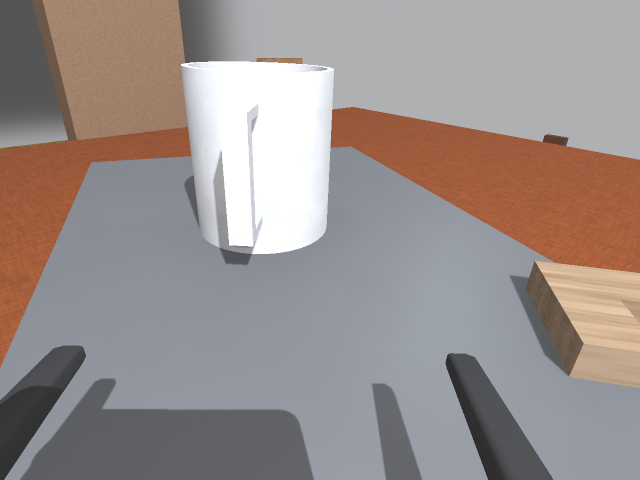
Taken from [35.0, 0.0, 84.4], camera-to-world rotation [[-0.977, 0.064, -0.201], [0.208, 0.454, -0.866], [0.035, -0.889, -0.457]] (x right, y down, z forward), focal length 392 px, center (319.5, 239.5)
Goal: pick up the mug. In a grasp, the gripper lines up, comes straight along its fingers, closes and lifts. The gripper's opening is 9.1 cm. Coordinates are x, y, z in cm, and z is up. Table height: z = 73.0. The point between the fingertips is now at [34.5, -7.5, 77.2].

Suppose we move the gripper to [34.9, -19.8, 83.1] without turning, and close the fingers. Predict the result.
The fingers miss it, and close on air.
